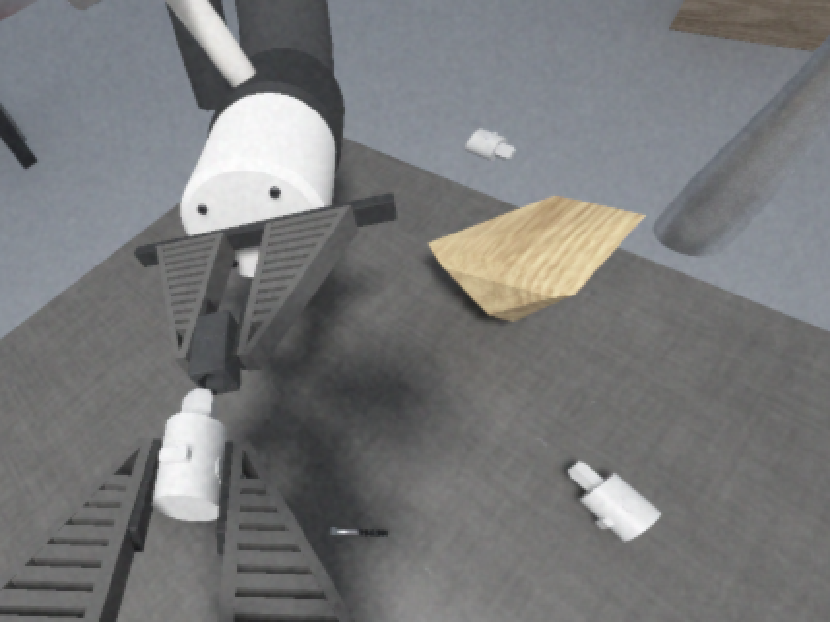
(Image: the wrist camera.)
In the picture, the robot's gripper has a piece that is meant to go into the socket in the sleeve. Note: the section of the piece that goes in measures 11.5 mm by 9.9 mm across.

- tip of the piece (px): (202, 394)
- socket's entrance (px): (214, 383)
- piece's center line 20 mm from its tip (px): (194, 452)
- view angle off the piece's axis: 60°
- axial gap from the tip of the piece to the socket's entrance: 3.8 mm
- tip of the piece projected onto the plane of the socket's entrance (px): (203, 385)
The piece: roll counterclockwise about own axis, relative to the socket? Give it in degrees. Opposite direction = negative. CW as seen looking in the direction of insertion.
-6
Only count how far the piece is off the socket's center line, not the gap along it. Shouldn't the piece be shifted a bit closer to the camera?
Yes
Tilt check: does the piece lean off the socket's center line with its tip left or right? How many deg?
0°
